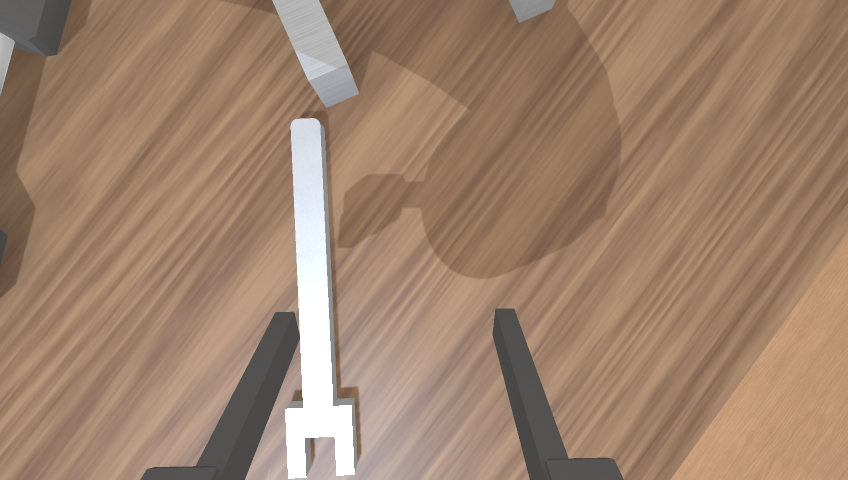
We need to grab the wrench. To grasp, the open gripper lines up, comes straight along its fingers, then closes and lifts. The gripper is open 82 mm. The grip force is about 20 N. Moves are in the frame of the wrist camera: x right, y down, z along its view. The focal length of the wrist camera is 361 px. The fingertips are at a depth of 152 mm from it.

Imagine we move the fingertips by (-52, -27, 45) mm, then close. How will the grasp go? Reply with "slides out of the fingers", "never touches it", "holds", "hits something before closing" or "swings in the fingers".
holds

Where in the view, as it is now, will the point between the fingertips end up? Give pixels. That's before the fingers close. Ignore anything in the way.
(308, 252)
